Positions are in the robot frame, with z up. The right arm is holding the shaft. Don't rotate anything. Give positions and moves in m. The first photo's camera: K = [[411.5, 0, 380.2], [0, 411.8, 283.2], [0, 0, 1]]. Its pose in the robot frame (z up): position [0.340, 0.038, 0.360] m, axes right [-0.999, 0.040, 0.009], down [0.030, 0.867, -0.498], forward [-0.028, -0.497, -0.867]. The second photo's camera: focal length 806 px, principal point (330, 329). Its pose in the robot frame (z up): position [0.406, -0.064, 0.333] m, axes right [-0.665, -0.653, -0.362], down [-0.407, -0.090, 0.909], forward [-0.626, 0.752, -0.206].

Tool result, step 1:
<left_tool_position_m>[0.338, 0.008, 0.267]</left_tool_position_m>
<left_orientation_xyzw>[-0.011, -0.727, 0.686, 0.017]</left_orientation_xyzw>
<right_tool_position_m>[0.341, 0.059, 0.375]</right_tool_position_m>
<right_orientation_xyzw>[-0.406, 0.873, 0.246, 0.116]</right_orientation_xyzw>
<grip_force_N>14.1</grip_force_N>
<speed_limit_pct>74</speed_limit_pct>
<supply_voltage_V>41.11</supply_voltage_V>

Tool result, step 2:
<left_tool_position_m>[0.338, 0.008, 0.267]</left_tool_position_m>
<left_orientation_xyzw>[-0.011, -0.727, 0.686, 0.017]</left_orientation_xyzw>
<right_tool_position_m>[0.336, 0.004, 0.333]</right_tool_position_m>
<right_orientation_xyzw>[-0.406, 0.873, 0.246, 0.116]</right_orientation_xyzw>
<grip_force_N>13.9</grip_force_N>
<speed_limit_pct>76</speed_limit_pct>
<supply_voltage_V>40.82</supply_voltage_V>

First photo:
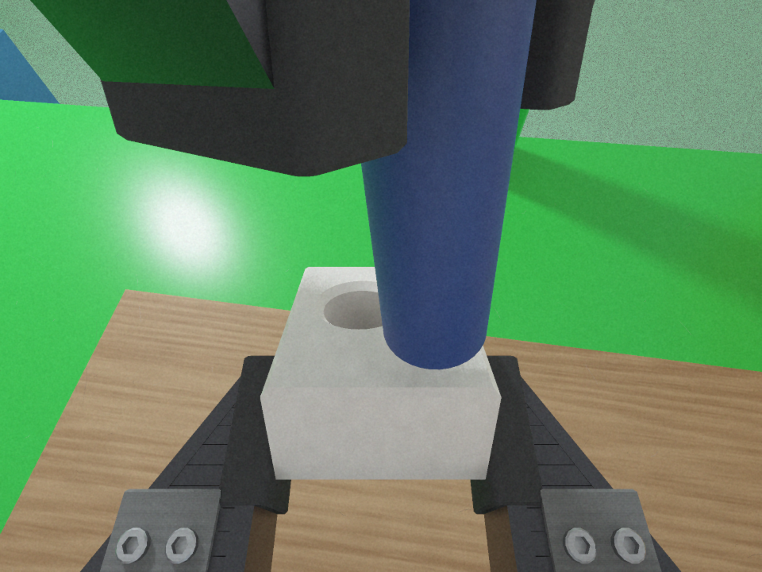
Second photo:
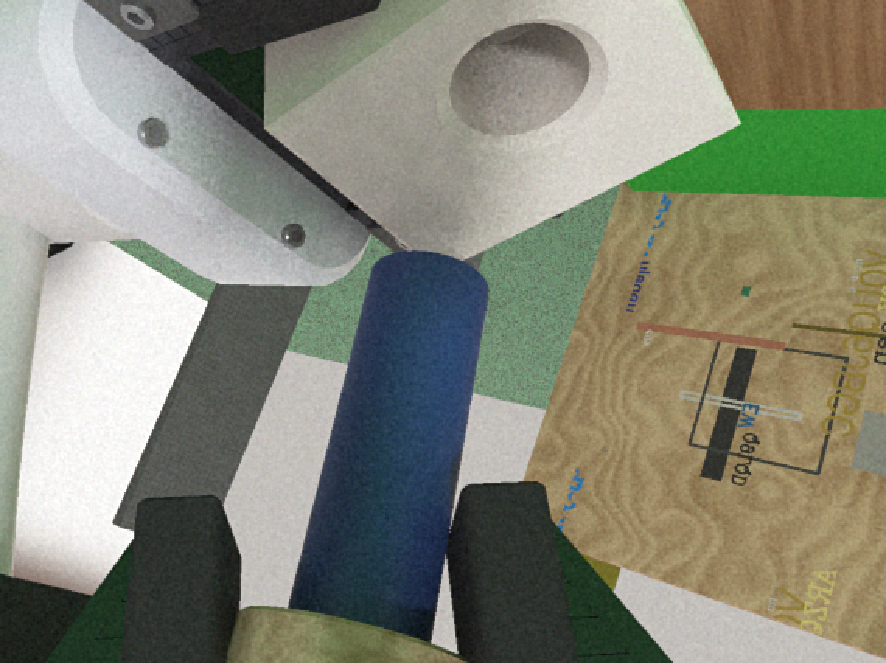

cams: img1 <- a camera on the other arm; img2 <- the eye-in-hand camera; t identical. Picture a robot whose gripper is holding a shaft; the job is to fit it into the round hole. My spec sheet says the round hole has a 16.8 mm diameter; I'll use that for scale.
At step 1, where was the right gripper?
[0.341, 0.059, 0.375]
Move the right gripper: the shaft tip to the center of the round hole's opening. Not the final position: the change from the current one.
[0.012, -0.015, -0.021]
